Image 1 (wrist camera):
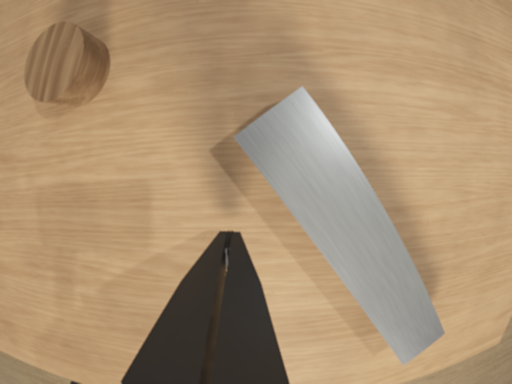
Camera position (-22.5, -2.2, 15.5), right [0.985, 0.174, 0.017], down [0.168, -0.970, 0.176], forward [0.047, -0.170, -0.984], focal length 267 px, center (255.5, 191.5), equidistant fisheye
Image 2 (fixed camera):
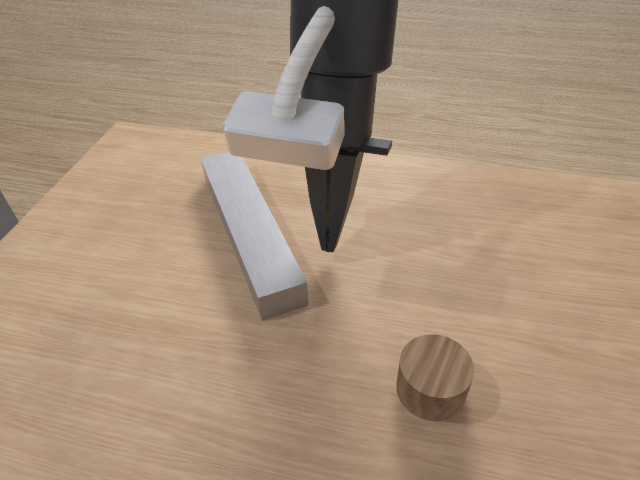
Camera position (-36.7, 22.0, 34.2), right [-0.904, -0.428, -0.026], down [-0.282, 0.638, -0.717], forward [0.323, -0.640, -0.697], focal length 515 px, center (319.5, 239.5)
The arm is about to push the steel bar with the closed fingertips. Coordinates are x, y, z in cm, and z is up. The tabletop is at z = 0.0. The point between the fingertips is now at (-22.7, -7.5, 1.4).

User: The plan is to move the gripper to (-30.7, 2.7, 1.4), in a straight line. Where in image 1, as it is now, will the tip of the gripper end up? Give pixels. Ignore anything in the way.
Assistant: (127, 45)

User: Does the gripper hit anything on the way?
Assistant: No.

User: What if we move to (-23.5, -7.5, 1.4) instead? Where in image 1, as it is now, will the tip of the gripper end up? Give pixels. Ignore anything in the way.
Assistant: (217, 237)
